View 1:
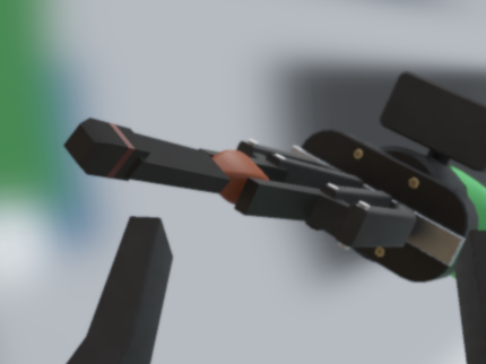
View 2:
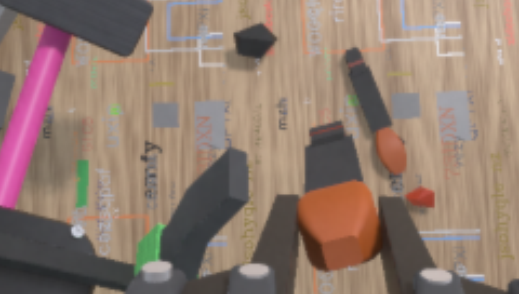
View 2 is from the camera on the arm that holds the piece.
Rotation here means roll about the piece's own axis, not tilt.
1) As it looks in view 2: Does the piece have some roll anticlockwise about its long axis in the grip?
Yes
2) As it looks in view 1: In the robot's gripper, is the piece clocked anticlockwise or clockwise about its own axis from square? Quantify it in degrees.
15° clockwise
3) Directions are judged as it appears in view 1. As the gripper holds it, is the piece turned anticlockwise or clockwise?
Clockwise
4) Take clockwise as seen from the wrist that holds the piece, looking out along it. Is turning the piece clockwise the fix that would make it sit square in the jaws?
Yes
